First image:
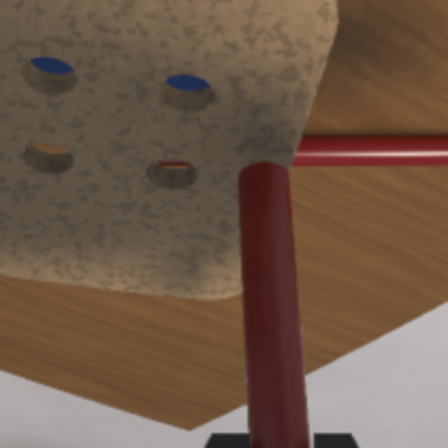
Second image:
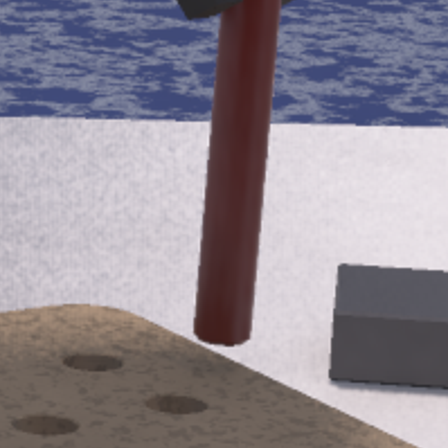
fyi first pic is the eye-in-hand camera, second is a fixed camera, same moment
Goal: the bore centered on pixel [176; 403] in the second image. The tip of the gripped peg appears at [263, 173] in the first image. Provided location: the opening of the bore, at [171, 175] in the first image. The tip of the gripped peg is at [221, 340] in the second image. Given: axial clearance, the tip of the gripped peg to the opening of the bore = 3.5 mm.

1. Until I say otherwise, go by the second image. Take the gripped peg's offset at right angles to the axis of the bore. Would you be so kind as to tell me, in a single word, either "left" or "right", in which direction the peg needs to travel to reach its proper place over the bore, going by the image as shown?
left
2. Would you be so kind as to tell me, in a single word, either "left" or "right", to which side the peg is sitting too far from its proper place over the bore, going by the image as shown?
right
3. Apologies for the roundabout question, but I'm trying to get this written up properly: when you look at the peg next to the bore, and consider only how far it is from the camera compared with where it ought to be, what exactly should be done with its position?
Move it closer to the camera
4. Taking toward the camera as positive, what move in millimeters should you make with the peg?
12 mm
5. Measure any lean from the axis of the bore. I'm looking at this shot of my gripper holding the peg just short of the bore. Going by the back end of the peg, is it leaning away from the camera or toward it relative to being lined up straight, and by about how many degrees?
Away from the camera, 3°
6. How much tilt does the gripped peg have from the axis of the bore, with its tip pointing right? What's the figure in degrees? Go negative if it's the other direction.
-2
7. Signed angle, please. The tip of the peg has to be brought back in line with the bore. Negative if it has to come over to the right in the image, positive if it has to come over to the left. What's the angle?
-2°
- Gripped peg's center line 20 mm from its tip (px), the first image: [271, 318]
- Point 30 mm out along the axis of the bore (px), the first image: [155, 390]
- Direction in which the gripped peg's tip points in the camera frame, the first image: [-0.06, -0.72, 0.69]
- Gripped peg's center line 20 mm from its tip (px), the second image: [237, 157]
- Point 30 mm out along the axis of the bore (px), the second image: [192, 121]
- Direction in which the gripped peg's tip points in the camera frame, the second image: [-0.08, 0.96, 0.26]
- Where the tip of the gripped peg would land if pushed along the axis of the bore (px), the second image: [219, 371]
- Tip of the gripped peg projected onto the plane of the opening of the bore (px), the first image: [263, 151]
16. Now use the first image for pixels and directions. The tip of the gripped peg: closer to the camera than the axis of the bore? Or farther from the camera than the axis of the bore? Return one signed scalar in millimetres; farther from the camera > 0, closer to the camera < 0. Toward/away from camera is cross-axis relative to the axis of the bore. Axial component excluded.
-6
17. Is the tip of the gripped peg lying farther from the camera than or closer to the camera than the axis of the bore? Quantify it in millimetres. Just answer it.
6 mm closer
